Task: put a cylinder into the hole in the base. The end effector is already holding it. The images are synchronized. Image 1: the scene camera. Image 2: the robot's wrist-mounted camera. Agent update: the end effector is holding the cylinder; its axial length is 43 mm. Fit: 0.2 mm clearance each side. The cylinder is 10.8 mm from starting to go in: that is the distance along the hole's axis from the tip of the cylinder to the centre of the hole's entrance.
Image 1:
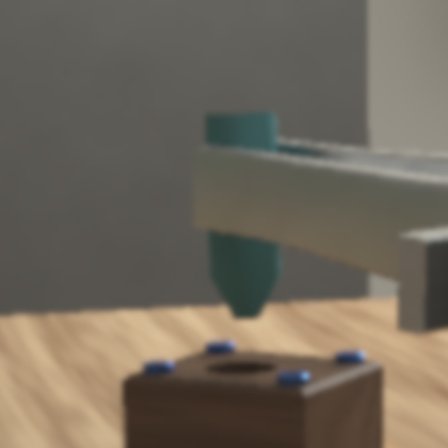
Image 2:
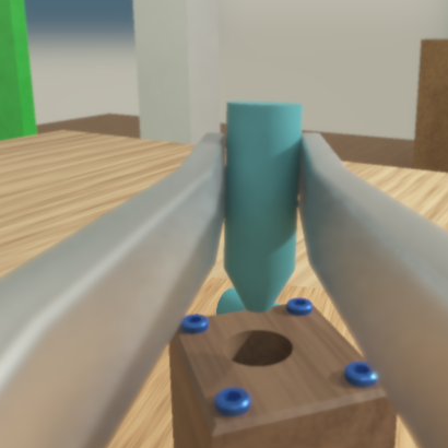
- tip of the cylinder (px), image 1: (246, 318)
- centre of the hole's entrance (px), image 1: (240, 368)
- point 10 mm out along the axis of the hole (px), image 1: (239, 321)
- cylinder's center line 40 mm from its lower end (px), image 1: (240, 129)
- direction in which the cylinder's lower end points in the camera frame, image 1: [0.03, 1.00, -0.04]
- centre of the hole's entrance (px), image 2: (258, 347)
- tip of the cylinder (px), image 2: (257, 307)
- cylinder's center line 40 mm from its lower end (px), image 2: (264, 120)
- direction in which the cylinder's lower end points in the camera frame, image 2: [-0.03, 0.98, 0.18]
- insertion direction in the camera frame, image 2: [0.00, 0.97, 0.25]
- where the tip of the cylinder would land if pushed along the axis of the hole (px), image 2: (258, 352)
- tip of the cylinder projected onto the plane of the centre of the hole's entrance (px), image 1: (247, 369)
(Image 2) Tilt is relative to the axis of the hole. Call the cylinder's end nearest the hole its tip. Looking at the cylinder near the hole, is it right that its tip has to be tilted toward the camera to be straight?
No
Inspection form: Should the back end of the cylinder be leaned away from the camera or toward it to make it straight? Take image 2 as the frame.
The back end should be leaned 4° toward the camera.
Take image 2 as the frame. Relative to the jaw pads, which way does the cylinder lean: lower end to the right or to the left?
left
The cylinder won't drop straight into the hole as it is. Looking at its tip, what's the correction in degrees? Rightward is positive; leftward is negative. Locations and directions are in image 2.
+2°
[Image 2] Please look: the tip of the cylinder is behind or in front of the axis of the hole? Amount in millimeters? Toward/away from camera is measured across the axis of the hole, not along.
in front, 2.2 mm
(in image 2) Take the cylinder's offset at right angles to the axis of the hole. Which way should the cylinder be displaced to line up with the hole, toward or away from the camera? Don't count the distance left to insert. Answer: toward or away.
away
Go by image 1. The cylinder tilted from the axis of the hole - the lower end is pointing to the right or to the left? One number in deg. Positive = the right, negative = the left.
1
